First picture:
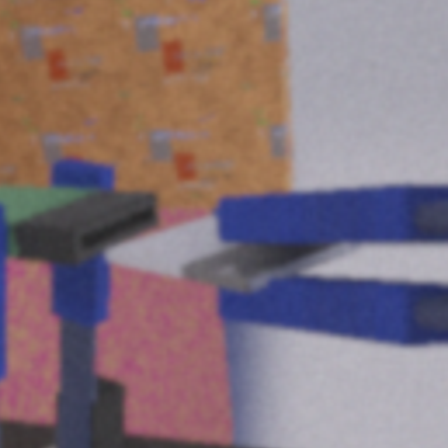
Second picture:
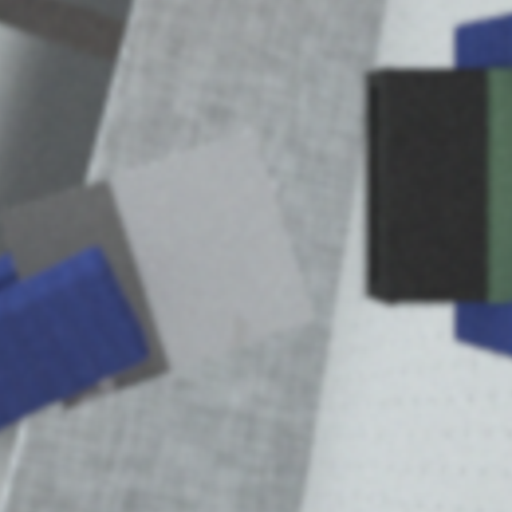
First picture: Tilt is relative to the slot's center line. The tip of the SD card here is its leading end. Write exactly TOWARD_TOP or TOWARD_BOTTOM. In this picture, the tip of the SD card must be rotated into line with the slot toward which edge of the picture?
TOWARD_BOTTOM
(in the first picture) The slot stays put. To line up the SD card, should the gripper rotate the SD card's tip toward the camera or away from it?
Rotate the tip 18° toward the camera.
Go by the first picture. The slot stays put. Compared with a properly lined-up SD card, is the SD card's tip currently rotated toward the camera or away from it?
The tip is rotated 18° away from the camera.
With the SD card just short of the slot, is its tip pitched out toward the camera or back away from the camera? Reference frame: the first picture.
Back away from the camera
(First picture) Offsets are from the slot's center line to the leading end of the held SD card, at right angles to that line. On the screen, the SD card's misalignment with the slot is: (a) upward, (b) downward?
(b) downward
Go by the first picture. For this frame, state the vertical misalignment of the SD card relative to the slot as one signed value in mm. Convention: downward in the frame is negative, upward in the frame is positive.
-1.3 mm
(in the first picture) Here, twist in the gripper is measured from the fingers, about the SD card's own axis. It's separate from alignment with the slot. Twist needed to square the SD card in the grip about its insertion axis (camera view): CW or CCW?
CW
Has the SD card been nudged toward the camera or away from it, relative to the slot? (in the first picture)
Toward it
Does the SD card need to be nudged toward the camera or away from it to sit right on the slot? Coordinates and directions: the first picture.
Away from it
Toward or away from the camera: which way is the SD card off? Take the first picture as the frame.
Toward the camera
